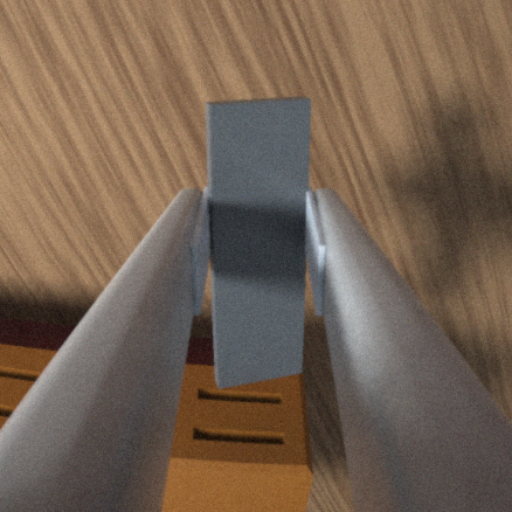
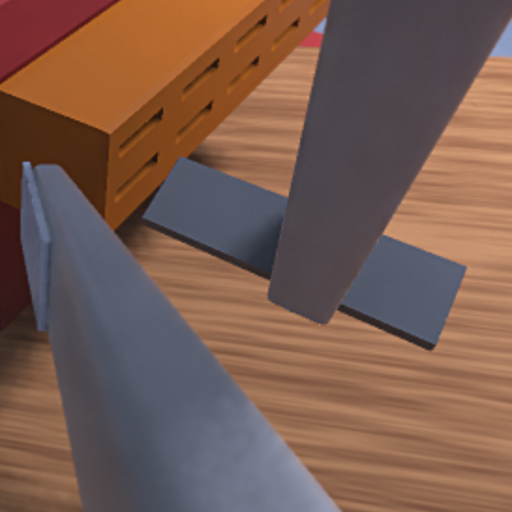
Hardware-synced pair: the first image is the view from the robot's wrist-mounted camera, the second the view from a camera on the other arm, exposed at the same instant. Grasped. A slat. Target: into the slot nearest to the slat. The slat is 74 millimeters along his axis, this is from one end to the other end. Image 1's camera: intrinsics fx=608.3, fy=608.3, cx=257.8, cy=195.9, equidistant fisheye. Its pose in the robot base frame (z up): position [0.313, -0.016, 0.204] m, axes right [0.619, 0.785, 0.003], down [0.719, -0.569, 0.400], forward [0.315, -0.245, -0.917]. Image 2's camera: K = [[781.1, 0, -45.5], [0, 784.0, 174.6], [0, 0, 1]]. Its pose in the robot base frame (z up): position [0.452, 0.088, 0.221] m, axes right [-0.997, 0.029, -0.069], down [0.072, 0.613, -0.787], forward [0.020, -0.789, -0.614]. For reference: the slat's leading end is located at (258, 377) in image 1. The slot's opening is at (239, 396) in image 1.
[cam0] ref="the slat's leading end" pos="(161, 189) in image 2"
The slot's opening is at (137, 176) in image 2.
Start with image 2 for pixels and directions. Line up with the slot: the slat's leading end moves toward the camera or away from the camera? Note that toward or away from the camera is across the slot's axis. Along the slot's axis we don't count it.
away
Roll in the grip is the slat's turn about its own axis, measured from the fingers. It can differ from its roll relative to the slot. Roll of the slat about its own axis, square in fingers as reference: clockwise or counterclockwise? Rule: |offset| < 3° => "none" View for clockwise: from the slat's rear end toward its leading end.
counterclockwise
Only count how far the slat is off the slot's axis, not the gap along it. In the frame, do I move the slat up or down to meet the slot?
up
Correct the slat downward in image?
No
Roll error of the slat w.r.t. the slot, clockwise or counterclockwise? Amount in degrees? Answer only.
counterclockwise, 17°
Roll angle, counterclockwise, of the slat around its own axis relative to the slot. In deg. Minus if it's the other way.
17
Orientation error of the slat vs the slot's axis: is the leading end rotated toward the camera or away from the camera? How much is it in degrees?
toward, 6°
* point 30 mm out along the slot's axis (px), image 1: (247, 309)
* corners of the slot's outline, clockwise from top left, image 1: (198, 388), (281, 393), (282, 404), (197, 398)
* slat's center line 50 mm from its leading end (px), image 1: (258, 202)
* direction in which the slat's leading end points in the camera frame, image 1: [0.00, 0.94, 0.34]
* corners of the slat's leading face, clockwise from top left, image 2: (179, 155), (179, 163), (141, 224), (141, 217)
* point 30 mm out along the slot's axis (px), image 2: (234, 216)
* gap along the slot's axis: 10.0 mm
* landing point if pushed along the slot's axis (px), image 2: (129, 176)
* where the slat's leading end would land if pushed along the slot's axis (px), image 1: (256, 404)
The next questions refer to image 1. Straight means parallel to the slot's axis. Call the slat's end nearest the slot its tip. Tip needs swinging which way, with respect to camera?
Away from the camera.
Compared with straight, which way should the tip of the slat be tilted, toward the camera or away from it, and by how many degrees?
Away from the camera, 3°
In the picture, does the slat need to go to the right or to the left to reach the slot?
It needs to go to the left.
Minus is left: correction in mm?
-4.7 mm
